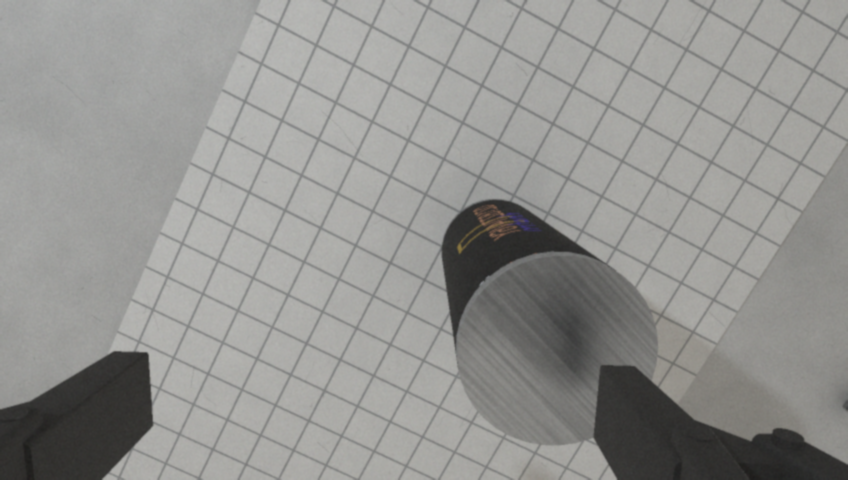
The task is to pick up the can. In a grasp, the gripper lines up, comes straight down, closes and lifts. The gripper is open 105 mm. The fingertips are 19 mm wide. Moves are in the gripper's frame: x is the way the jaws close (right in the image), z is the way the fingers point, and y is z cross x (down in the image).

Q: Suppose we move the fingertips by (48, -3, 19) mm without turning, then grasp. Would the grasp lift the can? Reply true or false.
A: true

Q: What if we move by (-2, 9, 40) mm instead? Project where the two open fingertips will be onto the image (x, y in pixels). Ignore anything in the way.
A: (211, 358) and (548, 368)

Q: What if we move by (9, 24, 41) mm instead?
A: (249, 403) and (579, 413)
